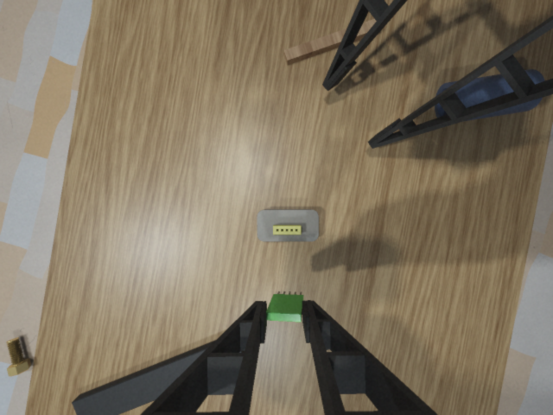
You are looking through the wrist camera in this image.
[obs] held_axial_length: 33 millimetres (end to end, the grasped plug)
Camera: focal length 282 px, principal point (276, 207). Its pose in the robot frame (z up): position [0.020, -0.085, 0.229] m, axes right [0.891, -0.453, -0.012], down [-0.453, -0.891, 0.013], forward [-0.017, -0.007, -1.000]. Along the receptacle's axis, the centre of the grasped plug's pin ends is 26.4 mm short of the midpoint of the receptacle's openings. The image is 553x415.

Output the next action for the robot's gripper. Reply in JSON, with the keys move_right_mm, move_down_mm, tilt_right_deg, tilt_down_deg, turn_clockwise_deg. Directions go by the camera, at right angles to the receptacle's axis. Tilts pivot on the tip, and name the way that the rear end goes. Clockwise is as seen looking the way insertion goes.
{"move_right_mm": -1.2, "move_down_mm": -37.1, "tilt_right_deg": 8, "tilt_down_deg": -5, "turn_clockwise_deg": 1}
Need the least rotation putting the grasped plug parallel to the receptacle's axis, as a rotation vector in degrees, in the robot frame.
[-1, 9, 0]
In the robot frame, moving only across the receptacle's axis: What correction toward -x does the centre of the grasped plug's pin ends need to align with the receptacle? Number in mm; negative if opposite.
-15.7
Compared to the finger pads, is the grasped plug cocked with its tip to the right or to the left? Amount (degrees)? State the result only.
right, 8 degrees
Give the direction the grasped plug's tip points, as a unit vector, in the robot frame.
[0.16, 0.01, -0.99]
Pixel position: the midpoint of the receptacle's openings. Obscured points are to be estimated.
(287, 230)
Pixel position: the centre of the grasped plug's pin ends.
(290, 292)
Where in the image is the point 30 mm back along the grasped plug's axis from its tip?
(284, 314)
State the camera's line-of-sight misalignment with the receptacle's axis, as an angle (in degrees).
6 degrees
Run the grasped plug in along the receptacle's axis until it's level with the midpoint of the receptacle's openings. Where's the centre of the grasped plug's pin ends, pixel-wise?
(288, 281)
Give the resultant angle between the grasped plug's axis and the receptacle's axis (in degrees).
9 degrees
